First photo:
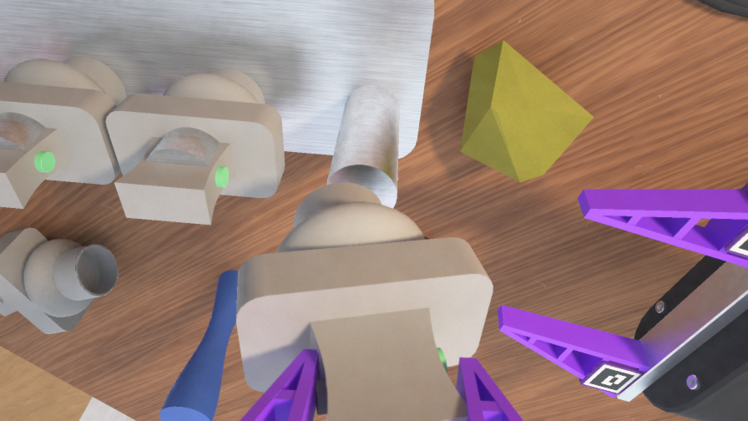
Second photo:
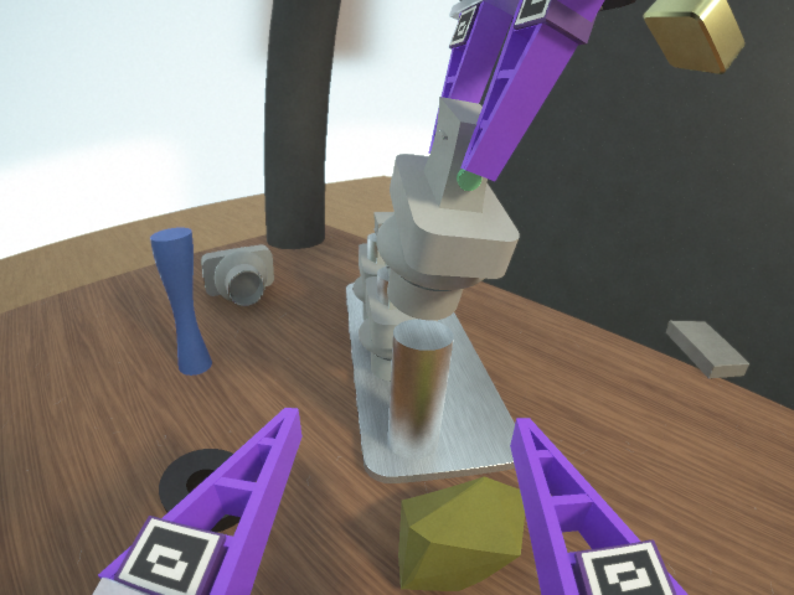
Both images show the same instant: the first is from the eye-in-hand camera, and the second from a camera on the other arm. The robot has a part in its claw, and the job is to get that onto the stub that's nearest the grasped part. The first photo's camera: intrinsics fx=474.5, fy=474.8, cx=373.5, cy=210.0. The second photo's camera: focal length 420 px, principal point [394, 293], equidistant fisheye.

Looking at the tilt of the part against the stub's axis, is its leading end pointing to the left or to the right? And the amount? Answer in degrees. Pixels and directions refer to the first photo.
left, 15 deg

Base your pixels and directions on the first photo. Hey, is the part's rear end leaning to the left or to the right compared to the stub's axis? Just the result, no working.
right

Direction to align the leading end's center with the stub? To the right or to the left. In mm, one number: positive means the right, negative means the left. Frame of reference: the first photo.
5.5

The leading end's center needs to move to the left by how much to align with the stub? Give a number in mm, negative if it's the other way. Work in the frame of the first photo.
-5.5

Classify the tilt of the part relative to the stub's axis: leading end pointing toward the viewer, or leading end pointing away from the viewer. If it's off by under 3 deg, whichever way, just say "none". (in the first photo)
away

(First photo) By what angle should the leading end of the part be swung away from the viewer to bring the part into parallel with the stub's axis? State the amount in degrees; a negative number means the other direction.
-6
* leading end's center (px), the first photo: [339, 221]
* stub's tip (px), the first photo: [361, 194]
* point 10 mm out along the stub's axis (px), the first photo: [358, 213]
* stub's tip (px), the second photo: [423, 333]
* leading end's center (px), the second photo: [422, 295]
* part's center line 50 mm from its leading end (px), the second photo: [453, 179]
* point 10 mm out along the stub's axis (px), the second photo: [425, 311]
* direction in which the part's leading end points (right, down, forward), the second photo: [-0.16, 0.76, 0.63]
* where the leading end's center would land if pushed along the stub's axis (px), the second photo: [420, 326]
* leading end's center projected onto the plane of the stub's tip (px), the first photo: [344, 194]

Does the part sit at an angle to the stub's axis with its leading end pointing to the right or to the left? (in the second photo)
left

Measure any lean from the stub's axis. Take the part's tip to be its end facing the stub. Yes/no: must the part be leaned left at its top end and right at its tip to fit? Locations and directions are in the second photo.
yes
